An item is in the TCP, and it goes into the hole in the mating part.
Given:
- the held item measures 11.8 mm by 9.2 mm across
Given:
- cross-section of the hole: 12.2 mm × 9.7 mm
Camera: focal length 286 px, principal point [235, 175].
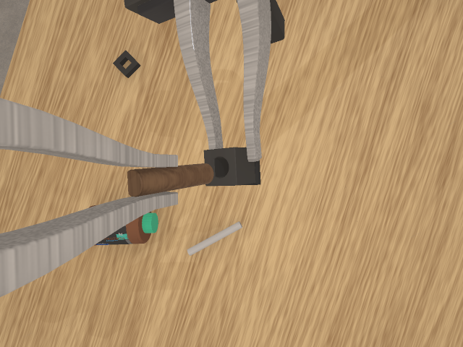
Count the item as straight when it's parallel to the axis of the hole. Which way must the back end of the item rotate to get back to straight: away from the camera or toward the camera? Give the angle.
Toward the camera, 4°

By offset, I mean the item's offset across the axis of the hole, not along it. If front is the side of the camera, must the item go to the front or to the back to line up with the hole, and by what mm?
To the front, 4.2 mm.

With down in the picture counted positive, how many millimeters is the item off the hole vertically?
3.2 mm

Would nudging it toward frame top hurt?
No

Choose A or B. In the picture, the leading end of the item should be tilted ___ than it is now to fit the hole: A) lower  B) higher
A

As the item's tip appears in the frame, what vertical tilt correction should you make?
Tip tilted down

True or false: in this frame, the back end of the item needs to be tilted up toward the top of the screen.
True
